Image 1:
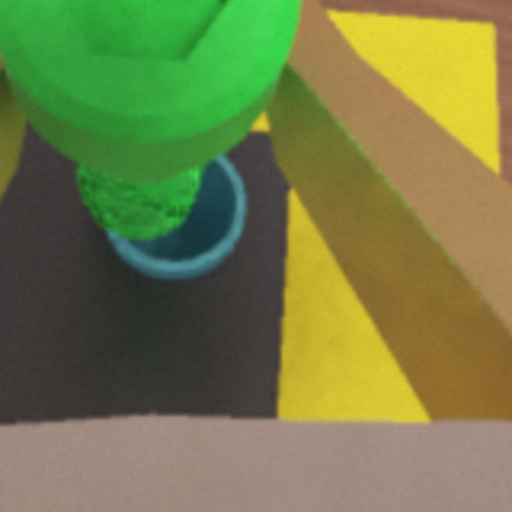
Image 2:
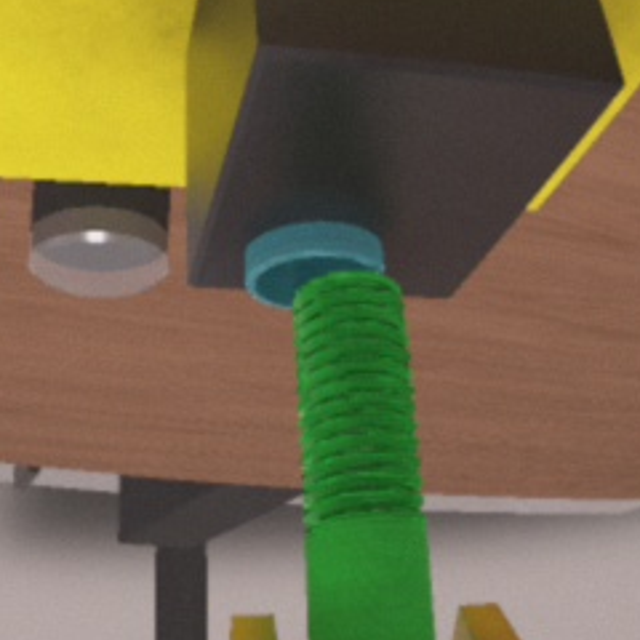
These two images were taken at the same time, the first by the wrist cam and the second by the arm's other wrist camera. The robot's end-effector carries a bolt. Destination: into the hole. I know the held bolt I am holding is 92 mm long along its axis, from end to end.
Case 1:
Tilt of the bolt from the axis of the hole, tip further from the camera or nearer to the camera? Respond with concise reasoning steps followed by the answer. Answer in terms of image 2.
If it were straight, the bolt would be seen about 66° from end-on
It's seen about 59° from end-on
Its back end leans 66 - 59 = 7° nearer to the camera, so its tip points further from the camera
Final answer: further
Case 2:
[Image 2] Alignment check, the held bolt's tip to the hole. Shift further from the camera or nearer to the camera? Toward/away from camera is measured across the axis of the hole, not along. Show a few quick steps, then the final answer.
Image 2: tip at (347, 297), hole at (315, 283)
Image 1: tip at (138, 183), hole at (174, 202)
Let g be the gap along the axis, d the offset away from image 2's camera, and s the offset to the right in image 2
s ≈ 5.4 mm
In image 2 it looks 2.8 mm out along the axis: 0.91 g + 0.42 d - 0.01 s = 2.8
In image 1 it looks 2.7 mm out along the axis: 0.31 g + 0.92 d - 0.25 s = 2.7
Solving: g = 1.3 mm, d = 4.0 mm
Final answer: nearer
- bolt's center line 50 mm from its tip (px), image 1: (141, 102)
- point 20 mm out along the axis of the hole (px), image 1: (177, 161)
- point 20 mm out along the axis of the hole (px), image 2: (321, 393)
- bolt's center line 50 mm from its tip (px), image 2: (368, 574)
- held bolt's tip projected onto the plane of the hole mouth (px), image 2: (346, 290)
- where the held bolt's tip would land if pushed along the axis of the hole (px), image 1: (139, 186)
